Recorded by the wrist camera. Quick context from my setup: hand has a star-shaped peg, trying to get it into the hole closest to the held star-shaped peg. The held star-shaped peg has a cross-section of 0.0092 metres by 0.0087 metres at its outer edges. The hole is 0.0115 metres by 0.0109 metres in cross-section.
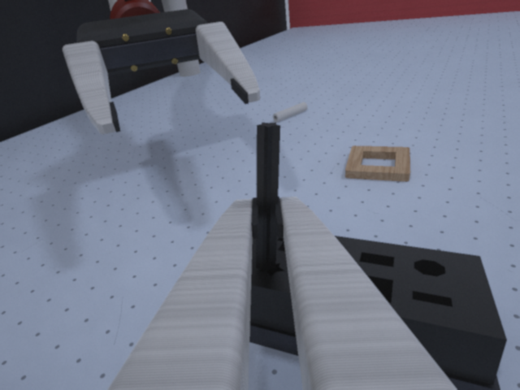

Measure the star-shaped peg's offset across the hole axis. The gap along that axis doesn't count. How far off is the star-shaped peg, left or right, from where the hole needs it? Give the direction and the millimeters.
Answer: 2.6 mm left
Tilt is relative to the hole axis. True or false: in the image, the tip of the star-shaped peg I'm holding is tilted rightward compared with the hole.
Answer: False
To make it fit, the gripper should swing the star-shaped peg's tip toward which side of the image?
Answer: Right
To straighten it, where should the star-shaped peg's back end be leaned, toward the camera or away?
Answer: It should be leaned away from the camera.
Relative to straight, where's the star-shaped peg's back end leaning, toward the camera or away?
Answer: It's leaning toward the camera.
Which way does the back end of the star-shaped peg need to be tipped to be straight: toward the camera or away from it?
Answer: The back end needs to be tipped away from the camera.
